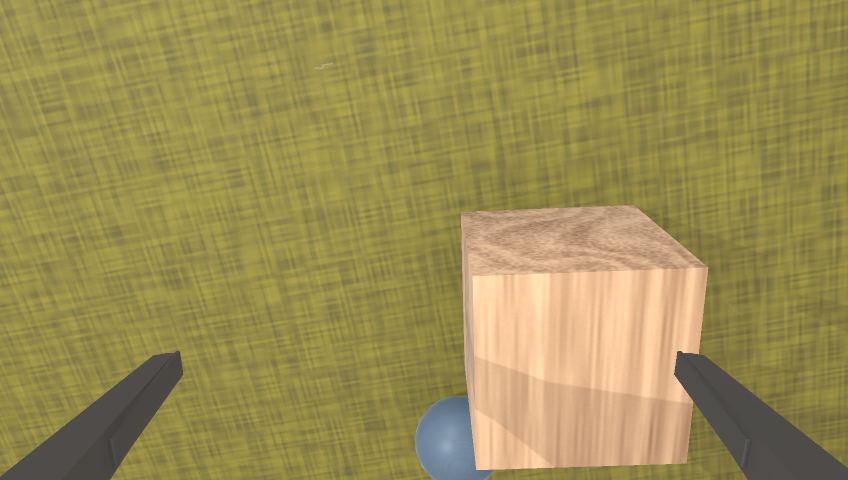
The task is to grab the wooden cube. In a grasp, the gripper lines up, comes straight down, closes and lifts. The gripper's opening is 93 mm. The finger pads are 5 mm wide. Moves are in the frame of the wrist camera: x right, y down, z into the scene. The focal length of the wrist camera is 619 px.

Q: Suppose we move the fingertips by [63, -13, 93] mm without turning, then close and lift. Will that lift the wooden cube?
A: No.
